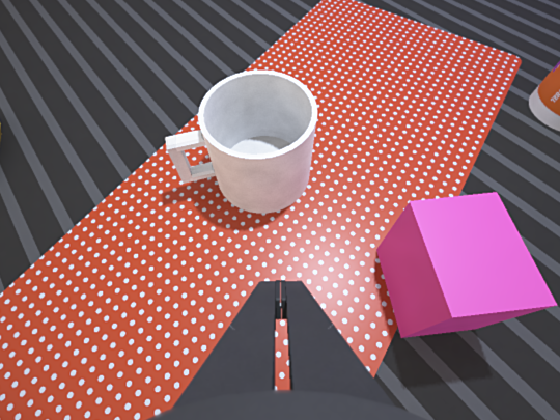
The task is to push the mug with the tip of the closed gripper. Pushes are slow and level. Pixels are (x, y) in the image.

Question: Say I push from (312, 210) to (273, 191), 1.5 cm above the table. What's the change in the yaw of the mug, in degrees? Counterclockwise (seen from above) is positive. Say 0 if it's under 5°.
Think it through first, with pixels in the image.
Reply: In the image, it goes mostly left.
The center of mass is at (254, 151). Projected to the push's height, it's at (256, 164).
The push's line passes below the center of mass.
Pushing left, below the center of mass, turns it clockwise.
Answer: -12
